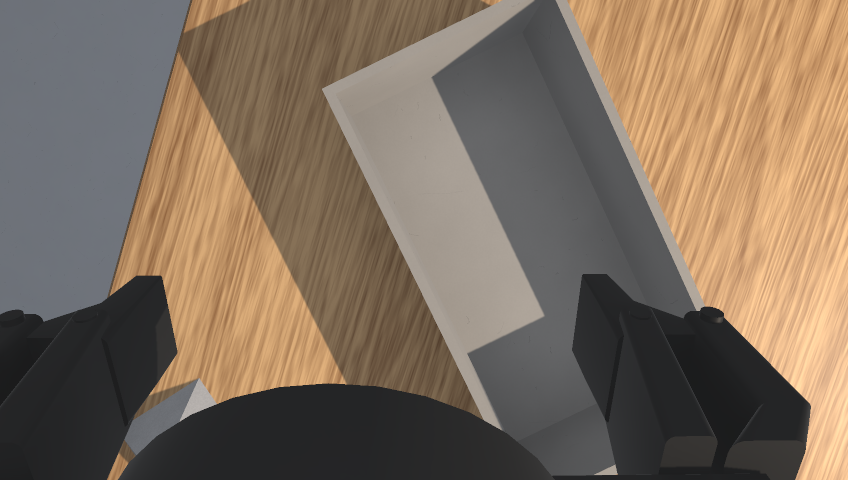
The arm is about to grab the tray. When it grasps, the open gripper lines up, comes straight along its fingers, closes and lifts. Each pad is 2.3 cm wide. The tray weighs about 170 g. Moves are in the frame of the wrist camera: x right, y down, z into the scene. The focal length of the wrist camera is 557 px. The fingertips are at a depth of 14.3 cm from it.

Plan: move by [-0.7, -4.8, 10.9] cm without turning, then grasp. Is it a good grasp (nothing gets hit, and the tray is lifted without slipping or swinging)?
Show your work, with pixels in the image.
Open fingertips: [263, 175] and [494, 175]
Their height above the table: 2.8 cm
Way in: clear.
The fingers overlap it by 3.7 cm from their tips.
Width at the pads: 2.2 cm
Once gripped, the pads press on it head-on.
Weight: about 170 g
Center of mass: [524, 246]
The pads can hold that.
Answer: Yes

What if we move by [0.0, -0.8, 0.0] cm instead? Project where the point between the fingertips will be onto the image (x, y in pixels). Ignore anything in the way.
[374, 281]

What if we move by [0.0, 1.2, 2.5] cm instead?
[382, 342]

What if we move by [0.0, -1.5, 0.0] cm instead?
[374, 257]

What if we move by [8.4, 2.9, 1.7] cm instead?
[673, 407]

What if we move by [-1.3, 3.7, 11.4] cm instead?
[367, 360]

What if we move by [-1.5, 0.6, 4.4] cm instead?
[340, 315]

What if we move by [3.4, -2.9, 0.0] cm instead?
[508, 200]

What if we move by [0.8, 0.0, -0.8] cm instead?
[403, 319]
